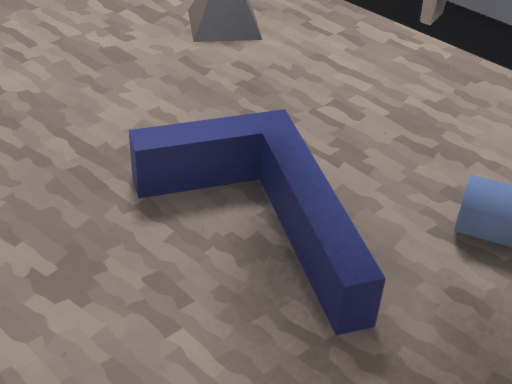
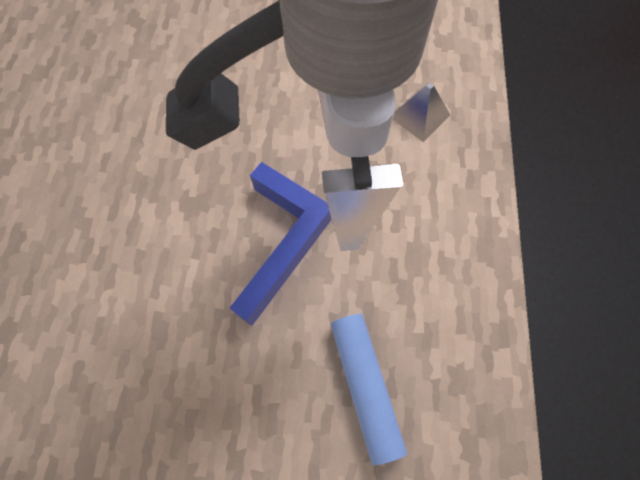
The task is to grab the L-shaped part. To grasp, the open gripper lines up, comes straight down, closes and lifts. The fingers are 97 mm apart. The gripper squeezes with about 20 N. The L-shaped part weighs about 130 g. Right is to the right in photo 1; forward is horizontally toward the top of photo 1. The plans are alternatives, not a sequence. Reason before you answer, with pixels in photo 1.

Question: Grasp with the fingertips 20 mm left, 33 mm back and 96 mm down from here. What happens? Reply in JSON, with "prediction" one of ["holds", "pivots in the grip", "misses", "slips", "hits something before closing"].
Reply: Open fingertips: [216, 145] and [365, 209]
Their height above the table: 17 mm
Way in: a finger hits the L-shaped part at [210, 126].
Answer: {"prediction": "hits something before closing"}

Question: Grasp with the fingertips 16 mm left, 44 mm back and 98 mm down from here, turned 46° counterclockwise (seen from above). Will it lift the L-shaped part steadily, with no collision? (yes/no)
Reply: Open fingertips: [208, 201] and [378, 182]
Their height above the table: 15 mm
Way in: clear.
The fingers overlap it by 19 mm from their tips.
Width at the pads: 21 mm
Once gripped, the pads press on it head-on.
Weight: about 130 g
Center of mass: [268, 190], 15 mm horizontally from the middle of where it's gripped
The pads can hold that.
Answer: yes

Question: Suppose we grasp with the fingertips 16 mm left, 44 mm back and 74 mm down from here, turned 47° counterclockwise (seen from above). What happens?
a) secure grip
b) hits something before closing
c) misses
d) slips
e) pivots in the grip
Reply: Open fingertips: [209, 168] and [384, 147]
Their height above the table: 39 mm
Way in: clear.
Between the pads: nothing. They close 5 mm short of it.
Answer: c

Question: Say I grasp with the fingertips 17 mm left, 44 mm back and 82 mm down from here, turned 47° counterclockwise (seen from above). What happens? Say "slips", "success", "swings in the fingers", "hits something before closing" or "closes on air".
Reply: Open fingertips: [206, 179] and [379, 158]
Their height above the table: 31 mm
Way in: clear.
The fingers overlap it by 2 mm from their tips.
Width at the pads: 20 mm
Once gripped, the pads press on it head-on.
Weight: about 130 g
Center of mass: [268, 190], 16 mm horizontally from the middle of where it's gripped
The pads can hold that.
Answer: success
